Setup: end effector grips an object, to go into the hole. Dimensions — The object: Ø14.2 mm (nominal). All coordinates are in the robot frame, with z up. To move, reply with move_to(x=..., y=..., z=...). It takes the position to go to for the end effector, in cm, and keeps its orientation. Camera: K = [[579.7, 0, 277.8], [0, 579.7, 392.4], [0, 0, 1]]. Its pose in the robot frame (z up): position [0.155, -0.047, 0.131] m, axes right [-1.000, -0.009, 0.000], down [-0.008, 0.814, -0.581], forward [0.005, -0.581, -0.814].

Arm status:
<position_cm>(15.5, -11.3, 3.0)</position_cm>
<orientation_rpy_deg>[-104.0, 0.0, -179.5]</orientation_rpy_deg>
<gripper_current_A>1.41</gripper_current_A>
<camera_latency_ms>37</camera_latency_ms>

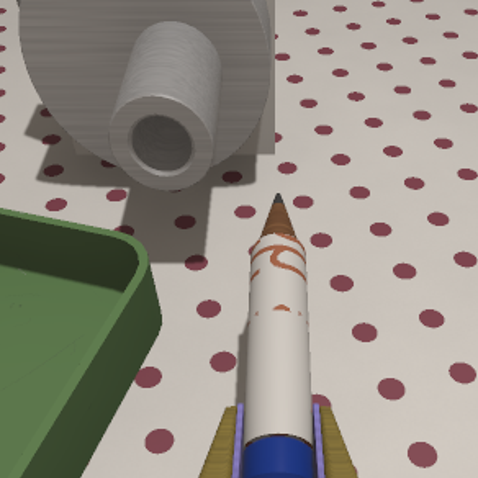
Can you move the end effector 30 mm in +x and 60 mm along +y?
move_to(x=18.5, y=-5.3, z=3.0)
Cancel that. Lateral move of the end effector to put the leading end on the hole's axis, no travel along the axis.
move_to(x=18.6, y=-11.3, z=4.2)
